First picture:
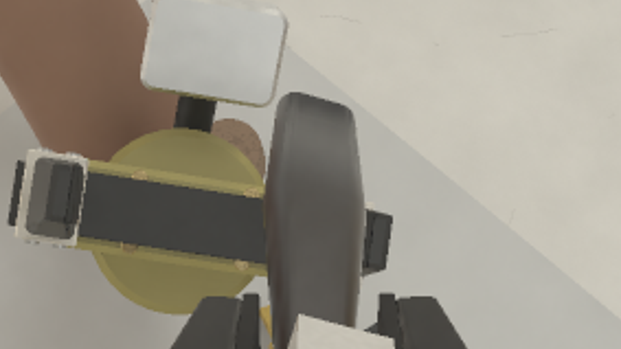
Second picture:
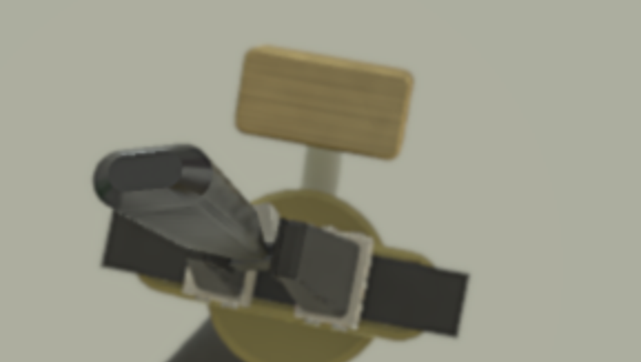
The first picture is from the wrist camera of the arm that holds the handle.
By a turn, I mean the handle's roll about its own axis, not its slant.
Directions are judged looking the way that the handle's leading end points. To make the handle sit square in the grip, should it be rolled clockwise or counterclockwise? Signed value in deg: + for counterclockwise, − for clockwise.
16
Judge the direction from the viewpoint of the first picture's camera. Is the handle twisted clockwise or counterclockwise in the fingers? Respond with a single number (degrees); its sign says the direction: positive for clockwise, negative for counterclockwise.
16
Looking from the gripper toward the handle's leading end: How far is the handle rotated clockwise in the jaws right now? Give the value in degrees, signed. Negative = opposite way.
16
